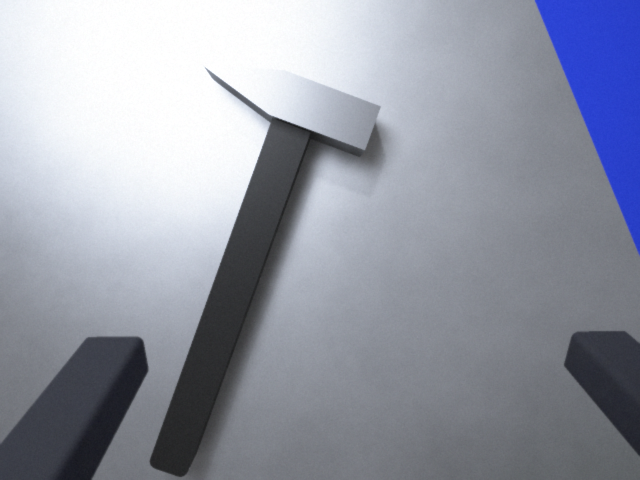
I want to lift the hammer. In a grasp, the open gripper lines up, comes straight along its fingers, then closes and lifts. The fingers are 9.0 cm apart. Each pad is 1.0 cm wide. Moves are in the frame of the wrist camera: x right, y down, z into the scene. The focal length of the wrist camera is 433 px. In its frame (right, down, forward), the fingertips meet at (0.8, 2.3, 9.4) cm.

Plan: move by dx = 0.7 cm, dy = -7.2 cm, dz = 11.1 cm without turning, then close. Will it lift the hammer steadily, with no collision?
No
